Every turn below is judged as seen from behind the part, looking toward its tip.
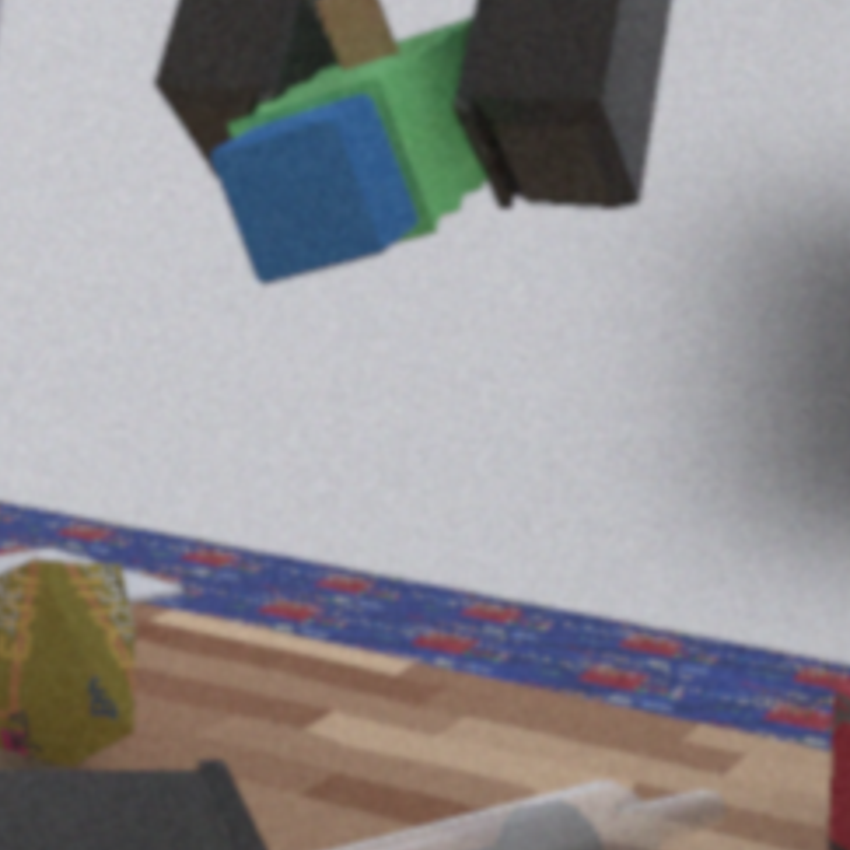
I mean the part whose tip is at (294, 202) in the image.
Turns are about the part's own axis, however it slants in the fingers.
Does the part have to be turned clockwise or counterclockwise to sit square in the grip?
Counterclockwise
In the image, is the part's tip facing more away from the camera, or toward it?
Toward
